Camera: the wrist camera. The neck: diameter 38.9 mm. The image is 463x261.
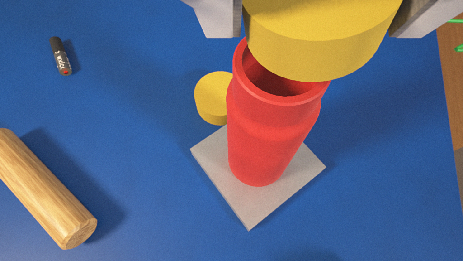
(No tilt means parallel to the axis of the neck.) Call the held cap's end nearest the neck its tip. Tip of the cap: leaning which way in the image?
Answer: Right

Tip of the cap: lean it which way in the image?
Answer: Left

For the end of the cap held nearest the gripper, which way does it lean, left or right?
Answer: left

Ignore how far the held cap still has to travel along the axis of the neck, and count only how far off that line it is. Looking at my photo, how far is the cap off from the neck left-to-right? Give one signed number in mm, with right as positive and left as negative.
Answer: +5.8 mm

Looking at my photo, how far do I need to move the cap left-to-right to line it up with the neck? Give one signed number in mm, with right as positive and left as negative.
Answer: -5.8 mm

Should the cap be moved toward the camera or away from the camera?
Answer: toward the camera

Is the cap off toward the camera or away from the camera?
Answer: away from the camera

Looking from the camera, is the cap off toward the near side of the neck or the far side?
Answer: Far side

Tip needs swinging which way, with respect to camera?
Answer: Toward the camera.

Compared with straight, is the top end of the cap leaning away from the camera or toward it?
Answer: Toward

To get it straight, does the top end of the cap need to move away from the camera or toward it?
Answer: Away
